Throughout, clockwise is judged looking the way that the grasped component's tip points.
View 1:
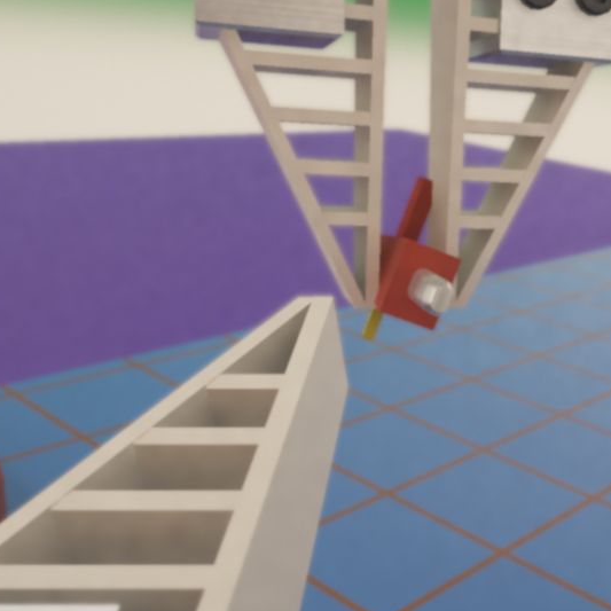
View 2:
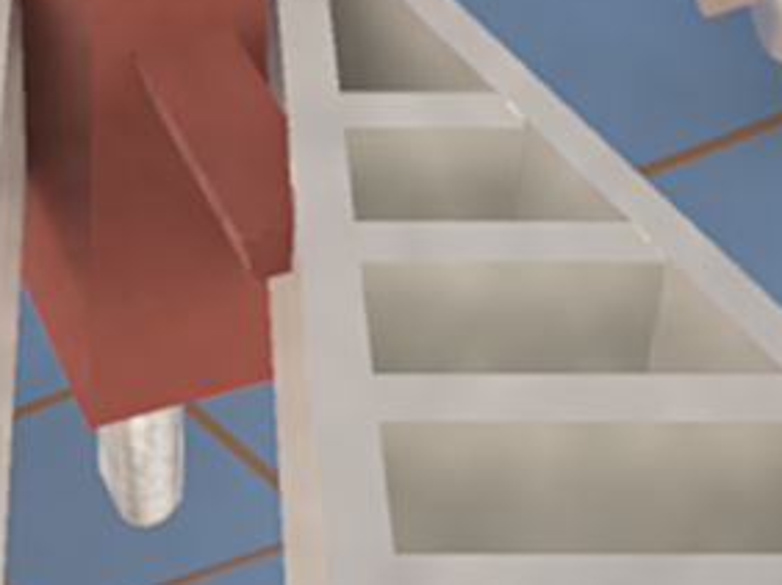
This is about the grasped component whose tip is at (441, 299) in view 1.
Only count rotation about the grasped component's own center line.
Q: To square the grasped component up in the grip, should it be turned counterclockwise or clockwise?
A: clockwise

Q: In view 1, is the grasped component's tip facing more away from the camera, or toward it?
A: toward
